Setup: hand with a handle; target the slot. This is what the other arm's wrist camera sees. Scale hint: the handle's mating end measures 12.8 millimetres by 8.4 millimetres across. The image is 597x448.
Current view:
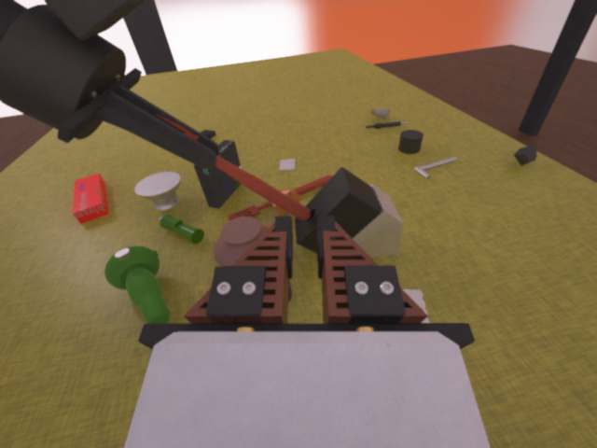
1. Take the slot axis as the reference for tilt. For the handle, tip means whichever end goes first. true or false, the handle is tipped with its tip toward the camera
true
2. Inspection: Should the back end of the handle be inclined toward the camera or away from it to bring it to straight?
The back end should be inclined 3° toward the camera.
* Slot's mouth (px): (310, 215)
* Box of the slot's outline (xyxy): [305, 208, 315, 221]
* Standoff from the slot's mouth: 2.9 mm
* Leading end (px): (308, 216)
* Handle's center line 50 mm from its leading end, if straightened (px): (264, 192)
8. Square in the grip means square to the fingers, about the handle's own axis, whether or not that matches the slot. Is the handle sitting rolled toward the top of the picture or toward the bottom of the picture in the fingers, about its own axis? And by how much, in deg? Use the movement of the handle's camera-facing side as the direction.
Can't tell exactly from this view: somewhere between 43° up and 7° up. A closer look or another angle would help.
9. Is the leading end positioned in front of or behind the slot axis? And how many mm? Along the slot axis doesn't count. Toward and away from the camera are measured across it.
Can't tell exactly from this view: probably between 10.0 mm in front and 0.0 mm. I'd look again from closer, or from another side.
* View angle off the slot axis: 64°
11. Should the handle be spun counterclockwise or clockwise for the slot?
Clockwise
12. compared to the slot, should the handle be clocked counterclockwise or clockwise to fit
clockwise
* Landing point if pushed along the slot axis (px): (310, 217)
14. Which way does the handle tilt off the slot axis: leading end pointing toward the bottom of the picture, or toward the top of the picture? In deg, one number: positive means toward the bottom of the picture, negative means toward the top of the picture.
3
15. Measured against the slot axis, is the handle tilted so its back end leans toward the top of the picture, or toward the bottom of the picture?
Up
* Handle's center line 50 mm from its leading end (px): (265, 190)
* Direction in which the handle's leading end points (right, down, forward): [0.80, 0.47, 0.38]
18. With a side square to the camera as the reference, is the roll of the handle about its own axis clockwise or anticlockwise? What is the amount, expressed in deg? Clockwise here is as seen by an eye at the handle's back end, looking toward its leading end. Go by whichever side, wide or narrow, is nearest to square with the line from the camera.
Unclear from this view: somewhere between 34° clockwise and 2° anticlockwise. I'd look again from closer, or from another side.
